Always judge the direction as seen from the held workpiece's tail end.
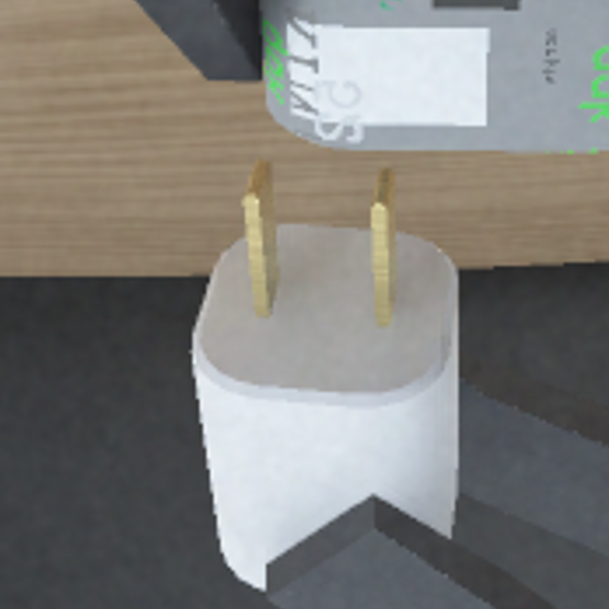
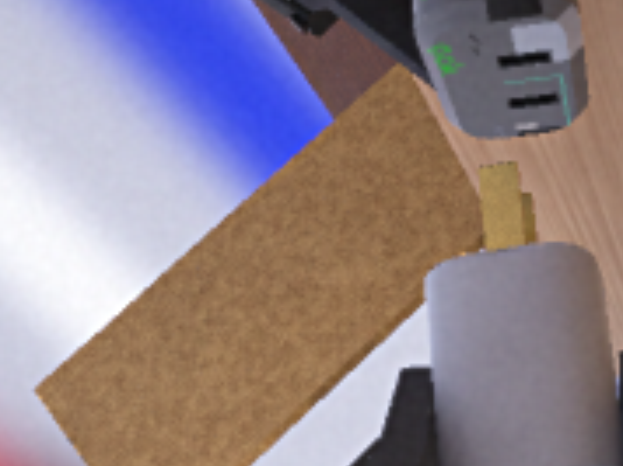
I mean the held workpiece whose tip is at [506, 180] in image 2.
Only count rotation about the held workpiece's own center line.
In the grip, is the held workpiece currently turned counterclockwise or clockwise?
Counterclockwise
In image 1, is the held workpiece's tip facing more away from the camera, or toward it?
Toward
